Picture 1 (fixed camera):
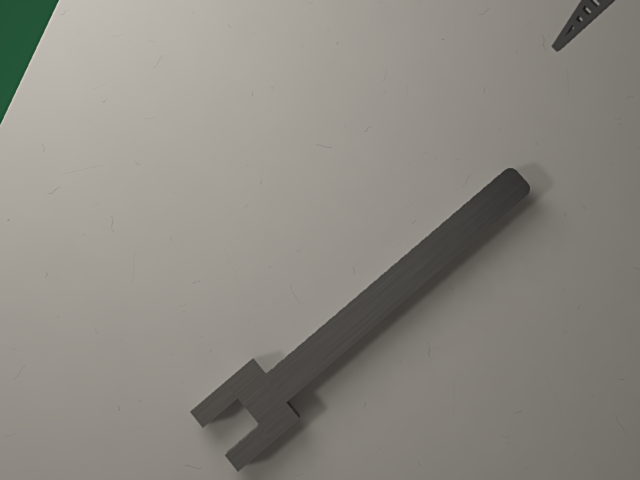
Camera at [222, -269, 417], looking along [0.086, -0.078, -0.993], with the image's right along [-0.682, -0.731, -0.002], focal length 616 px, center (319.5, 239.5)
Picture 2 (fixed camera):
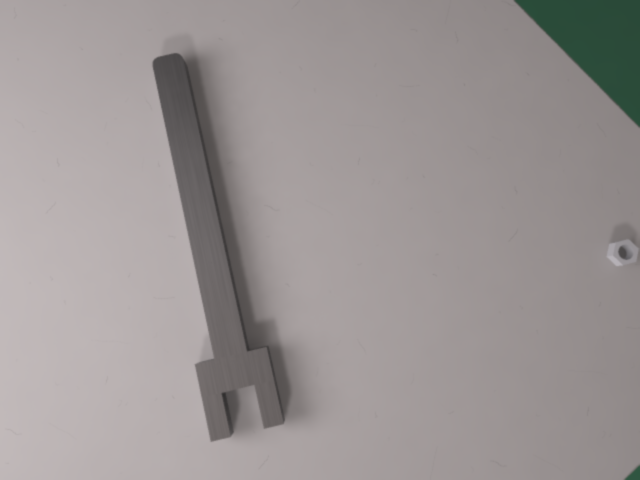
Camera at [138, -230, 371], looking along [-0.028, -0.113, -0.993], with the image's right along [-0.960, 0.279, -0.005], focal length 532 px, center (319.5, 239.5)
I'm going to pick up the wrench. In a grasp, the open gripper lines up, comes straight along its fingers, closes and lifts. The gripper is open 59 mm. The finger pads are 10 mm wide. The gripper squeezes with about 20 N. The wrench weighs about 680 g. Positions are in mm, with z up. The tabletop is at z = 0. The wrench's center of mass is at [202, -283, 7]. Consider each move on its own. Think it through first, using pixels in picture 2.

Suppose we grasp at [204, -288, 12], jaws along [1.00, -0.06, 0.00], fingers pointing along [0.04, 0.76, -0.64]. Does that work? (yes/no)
Open fingertips: [162, 256] and [247, 237]
Their height above the table: 12 mm
Way in: clear.
The fingers overlap it by 7 mm from their tips.
Width at the pads: 21 mm
Once gripped, the pads press on it head-on.
Weight: about 680 g
Center of mass: [210, 254]
The pads can hold that.
Answer: yes

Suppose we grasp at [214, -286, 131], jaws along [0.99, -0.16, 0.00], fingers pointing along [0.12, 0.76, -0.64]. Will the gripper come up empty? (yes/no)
Open fingertips: [62, 239] and [191, 223]
Their height above the table: 131 mm
Way in: clear.
Between the pads: nothing. They close 149 mm to the side of it.
Answer: yes

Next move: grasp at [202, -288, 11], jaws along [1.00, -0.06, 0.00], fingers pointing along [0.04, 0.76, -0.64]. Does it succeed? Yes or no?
Open fingertips: [166, 257] and [250, 237]
Their height above the table: 11 mm
Way in: clear.
The fingers overlap it by 9 mm from their tips.
Width at the pads: 21 mm
Once gripped, the pads press on it head-on.
Weight: about 680 g
Center of mass: [210, 254]
The pads can hold that.
Answer: Yes

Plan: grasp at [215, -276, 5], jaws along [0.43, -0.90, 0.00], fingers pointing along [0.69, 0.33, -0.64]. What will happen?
Open fingertips: [169, 238] and [224, 302]
Their height above the table: 5 mm
Way in: a finger hits the wrench at [185, 220].
Answer: A finger hits the wrench on the way in.

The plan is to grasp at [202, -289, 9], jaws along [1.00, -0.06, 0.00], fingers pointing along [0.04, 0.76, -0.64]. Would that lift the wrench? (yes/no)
Open fingertips: [166, 256] and [251, 236]
Their height above the table: 9 mm
Way in: clear.
The fingers overlap it by 12 mm from their tips.
Width at the pads: 21 mm
Once gripped, the pads press on it head-on.
Weight: about 680 g
Center of mass: [210, 254]
The pads can hold that.
Answer: yes
